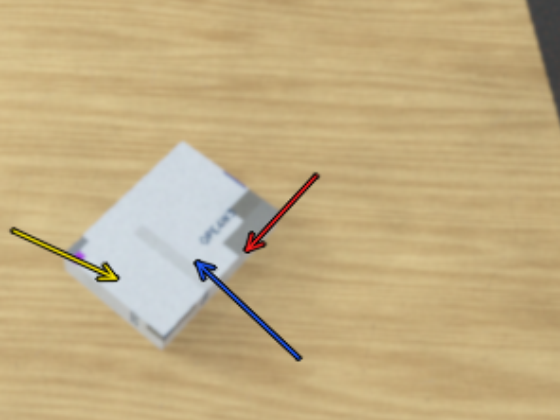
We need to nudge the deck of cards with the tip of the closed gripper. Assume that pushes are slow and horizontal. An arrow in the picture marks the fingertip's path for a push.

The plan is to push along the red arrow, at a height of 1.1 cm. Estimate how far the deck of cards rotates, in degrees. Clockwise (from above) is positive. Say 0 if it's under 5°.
20
